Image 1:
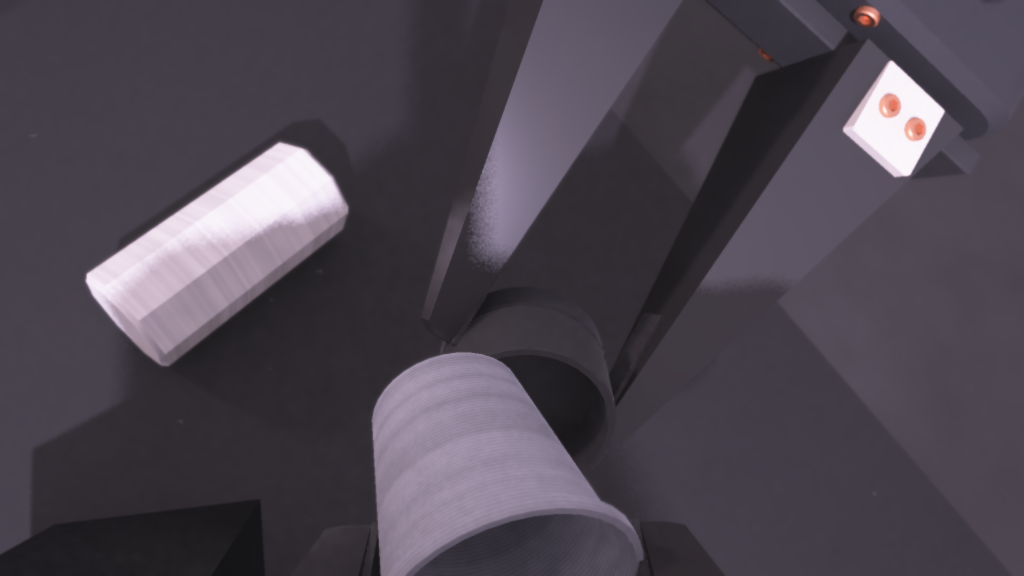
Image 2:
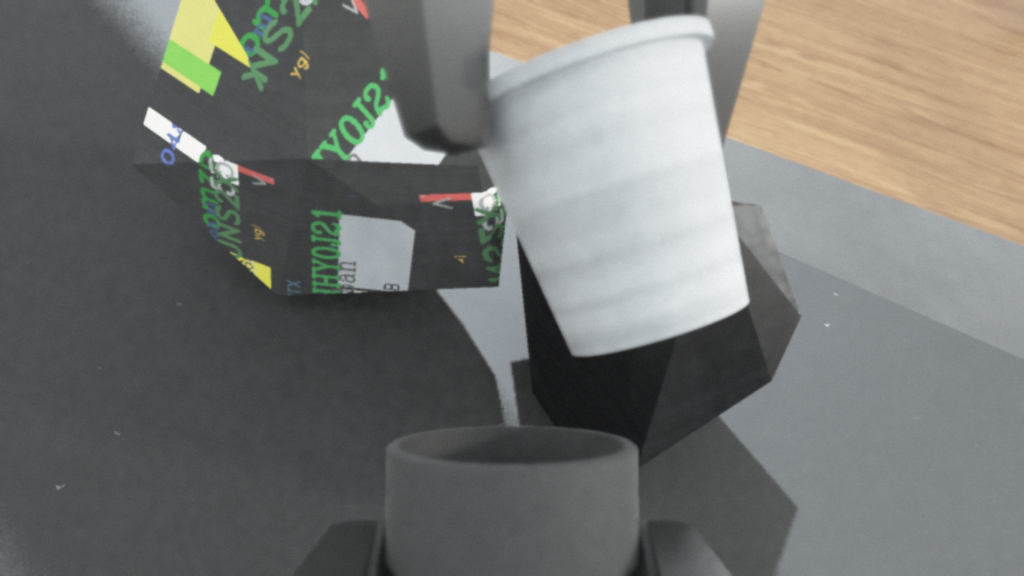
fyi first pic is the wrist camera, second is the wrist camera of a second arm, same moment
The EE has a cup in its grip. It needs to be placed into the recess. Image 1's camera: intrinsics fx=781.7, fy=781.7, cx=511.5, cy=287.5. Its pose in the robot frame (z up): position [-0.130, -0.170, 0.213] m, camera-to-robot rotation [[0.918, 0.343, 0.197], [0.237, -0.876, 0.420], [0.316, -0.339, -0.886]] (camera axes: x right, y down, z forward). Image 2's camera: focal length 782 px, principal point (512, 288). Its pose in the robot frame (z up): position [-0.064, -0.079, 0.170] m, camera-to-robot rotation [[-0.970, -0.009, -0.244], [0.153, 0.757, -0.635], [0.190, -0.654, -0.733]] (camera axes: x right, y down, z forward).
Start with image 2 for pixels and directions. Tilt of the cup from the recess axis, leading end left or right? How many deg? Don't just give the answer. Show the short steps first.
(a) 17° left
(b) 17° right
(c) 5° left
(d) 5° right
Leading end at (658, 326)
30 mm back along its center line: (589, 108)
If it were straight, that would be at (656, 100)
The difference has a component of 68.9 px left
At about 7.65 px/mm, that's 68.9 / 7.65 = 9.0 mm
Its rear end leans asin(9.0 / 30) = 17° that way, so its leading end points right
So: b

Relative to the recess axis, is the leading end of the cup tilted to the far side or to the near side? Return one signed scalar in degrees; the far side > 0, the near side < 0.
6

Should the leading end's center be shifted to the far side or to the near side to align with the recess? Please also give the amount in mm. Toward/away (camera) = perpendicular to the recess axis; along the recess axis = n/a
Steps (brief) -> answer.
Image 2: leading end at (658, 326), recess at (512, 443)
Image 1: leading end at (448, 411), recess at (524, 425)
Let g be the gap along the axis, d the offset away from image 2's camera, and s the offset to the right in image 2
s ≈ 19.6 mm
In image 2 it looks 15.1 mm out along the axis: 0.99 g + 0.16 d - 0.01 s = 15.1
In image 1 it looks -11.9 mm across the axis (right is positive): -0.71 d - 0.71 s = -11.9
Solving: g = 15.9 mm, d = -2.8 mm
So: 2.8 mm to the far side
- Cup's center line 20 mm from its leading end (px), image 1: (482, 511)
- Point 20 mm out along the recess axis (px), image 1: (528, 502)
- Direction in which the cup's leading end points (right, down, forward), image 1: [-0.30, -0.56, 0.77]
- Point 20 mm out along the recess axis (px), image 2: (512, 297)
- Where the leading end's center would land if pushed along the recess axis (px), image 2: (659, 448)
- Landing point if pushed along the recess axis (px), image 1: (453, 356)

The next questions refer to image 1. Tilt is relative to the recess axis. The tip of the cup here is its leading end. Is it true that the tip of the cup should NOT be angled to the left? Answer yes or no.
yes

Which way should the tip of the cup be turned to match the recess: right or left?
Right

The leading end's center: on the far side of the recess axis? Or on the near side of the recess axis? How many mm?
14.9 mm to the near side

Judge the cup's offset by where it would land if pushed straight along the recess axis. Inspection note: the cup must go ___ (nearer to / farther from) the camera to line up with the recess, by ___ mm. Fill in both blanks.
Farther from, 14.9 mm
